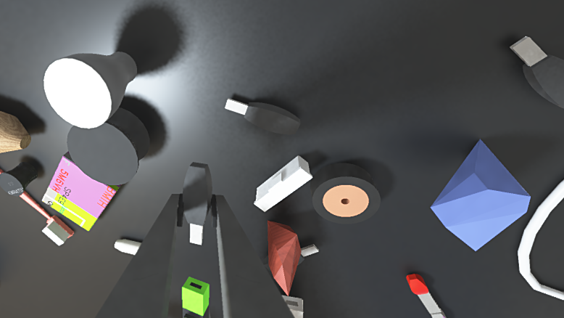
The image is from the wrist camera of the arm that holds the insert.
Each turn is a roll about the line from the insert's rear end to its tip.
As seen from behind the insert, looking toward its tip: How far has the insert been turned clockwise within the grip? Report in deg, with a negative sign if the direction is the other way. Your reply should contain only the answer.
17
